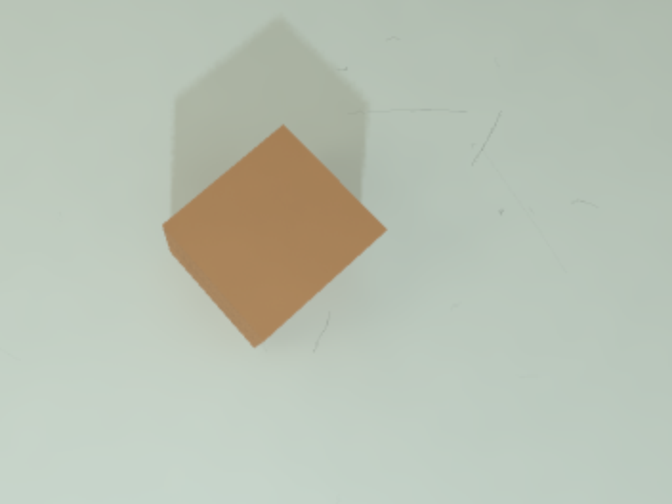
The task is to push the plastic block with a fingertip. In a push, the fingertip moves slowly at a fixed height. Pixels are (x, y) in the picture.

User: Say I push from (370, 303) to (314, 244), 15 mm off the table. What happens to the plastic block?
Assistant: It slides, and turns counterclockwise by about 30° (seen from above).
